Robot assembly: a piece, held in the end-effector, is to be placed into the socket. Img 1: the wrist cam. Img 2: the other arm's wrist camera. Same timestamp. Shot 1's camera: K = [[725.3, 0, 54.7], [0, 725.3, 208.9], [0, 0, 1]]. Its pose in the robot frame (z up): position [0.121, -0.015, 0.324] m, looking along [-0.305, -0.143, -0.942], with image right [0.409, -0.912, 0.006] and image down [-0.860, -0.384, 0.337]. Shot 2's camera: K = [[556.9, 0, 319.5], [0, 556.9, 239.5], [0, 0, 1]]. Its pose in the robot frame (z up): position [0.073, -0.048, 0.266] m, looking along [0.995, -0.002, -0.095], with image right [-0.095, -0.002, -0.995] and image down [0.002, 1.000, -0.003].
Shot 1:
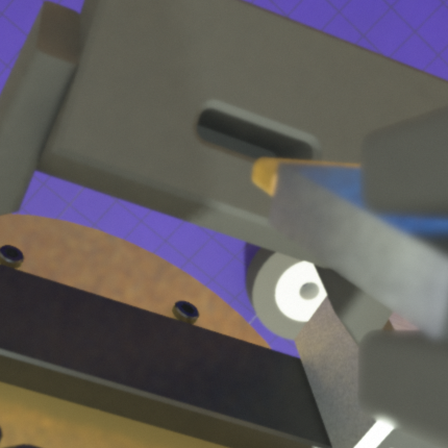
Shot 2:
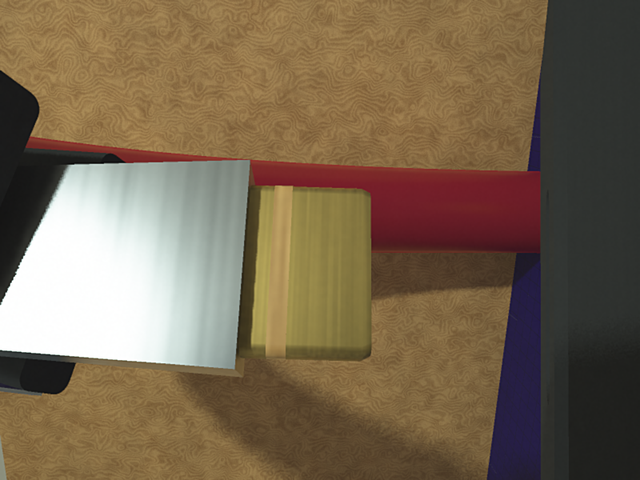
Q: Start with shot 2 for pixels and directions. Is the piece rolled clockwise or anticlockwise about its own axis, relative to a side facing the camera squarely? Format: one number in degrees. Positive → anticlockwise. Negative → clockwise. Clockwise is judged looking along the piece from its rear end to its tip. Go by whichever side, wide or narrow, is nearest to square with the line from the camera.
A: 16.3
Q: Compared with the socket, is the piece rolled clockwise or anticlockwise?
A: anticlockwise
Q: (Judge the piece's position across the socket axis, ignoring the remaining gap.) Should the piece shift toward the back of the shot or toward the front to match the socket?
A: Toward the back
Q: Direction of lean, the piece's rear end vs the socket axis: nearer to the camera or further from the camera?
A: nearer
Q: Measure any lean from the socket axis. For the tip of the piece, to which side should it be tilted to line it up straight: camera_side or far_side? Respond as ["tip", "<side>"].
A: ["tip", "camera_side"]
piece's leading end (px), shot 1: (316, 174)
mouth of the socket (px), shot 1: (258, 140)
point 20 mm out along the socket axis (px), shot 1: (366, 103)
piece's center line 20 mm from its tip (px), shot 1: (438, 241)
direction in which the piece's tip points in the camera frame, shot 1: [-0.07, -0.28, 0.96]
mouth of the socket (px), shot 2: (547, 295)
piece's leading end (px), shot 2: (369, 272)
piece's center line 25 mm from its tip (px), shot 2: (26, 261)
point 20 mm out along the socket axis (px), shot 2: (297, 287)
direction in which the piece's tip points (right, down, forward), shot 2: [1.00, 0.03, 0.01]
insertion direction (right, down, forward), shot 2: [0.94, 0.00, -0.34]
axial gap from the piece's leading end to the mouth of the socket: 12.3 mm
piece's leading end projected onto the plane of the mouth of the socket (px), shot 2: (551, 276)
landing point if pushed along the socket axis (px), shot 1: (257, 186)
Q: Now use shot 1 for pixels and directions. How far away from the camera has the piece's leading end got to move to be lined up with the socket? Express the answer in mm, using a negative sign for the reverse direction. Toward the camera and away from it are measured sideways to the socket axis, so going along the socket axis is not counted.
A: 1.6
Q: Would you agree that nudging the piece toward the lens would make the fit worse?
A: Yes
